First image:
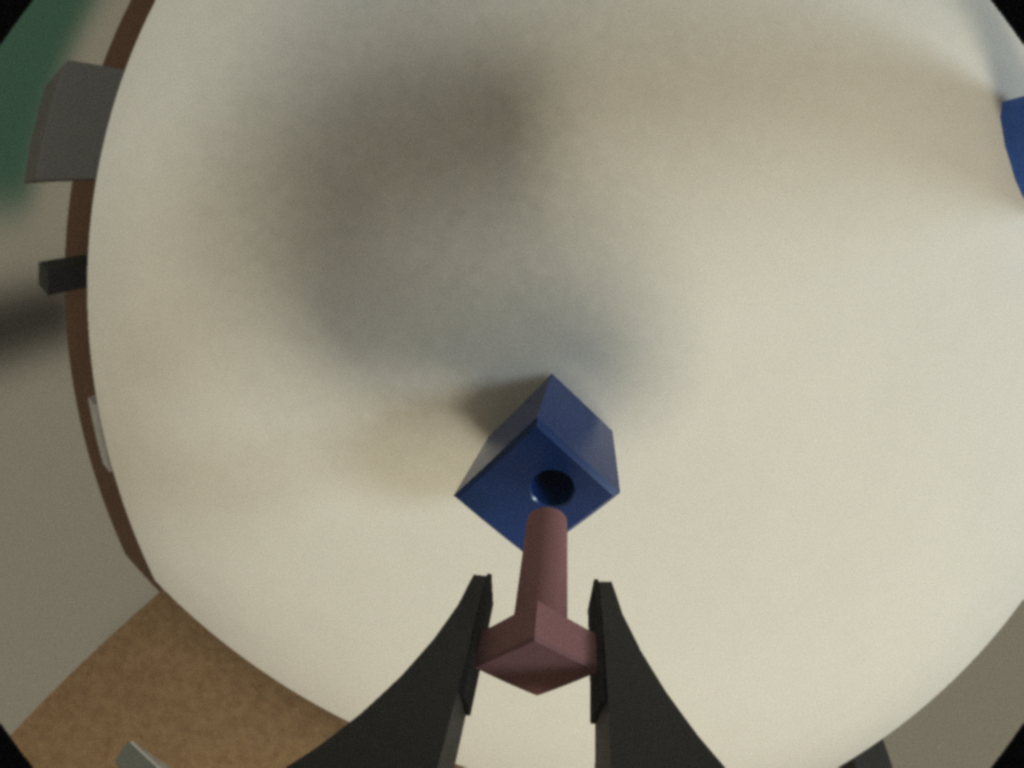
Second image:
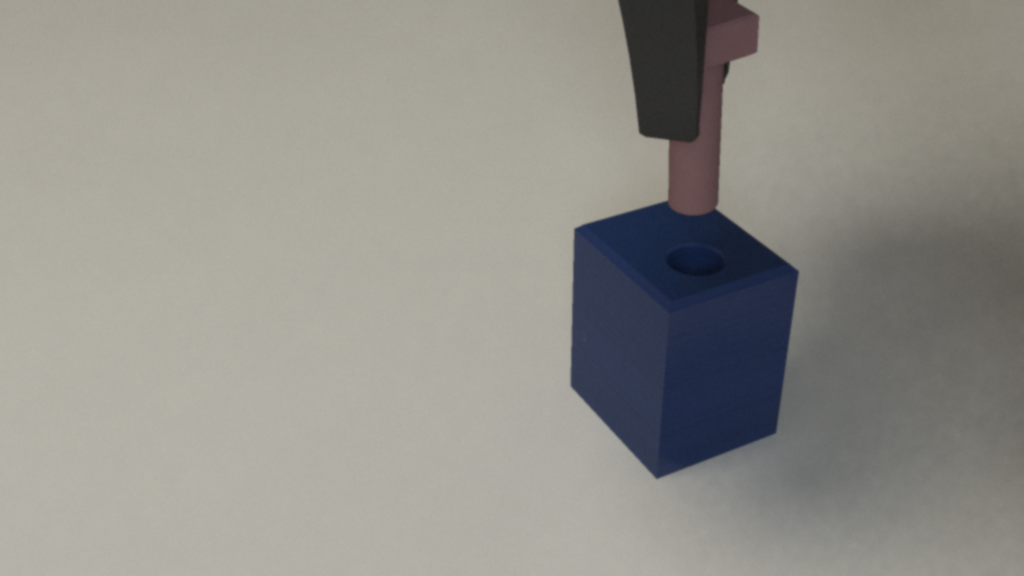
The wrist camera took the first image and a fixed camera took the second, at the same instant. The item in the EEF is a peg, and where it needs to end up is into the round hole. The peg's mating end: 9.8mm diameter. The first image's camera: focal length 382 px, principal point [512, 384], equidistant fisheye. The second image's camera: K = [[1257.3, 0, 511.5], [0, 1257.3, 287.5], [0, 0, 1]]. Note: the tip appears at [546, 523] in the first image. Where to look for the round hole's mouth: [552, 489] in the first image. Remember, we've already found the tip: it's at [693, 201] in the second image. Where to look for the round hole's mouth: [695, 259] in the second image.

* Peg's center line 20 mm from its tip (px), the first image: [542, 584]
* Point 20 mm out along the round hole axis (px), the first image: [543, 535]
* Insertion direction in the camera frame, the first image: [0.19, -0.28, 0.94]
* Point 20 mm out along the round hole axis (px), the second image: [703, 171]
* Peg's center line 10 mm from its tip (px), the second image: [694, 157]
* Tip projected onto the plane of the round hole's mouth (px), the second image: [688, 258]
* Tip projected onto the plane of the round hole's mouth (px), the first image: [552, 493]

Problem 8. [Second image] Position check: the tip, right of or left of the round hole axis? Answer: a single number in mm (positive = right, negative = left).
-1.5

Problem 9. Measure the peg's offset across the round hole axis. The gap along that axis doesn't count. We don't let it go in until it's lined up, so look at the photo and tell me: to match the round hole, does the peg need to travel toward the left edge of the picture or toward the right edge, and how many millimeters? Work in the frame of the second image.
Toward the right edge, 1.5 mm

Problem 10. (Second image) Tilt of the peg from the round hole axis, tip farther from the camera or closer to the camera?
Farther

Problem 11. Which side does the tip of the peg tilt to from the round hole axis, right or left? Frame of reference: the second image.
Right
